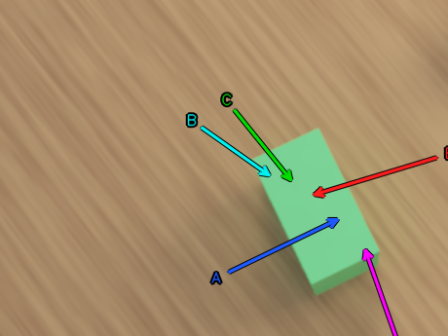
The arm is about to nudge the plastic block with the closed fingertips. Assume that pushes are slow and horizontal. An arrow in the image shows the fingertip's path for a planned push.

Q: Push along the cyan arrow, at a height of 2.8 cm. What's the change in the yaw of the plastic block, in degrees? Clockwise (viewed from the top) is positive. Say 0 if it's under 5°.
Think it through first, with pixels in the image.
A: The push goes from (202, 127) to (268, 174).
In the image, it goes mostly right.
The center of mass is at (317, 214). Projected to the push's height, it's at (316, 210).
The push's line passes through the center of mass.
Pushing right, through the center of mass, slides it with almost no turn.
Answer: 0
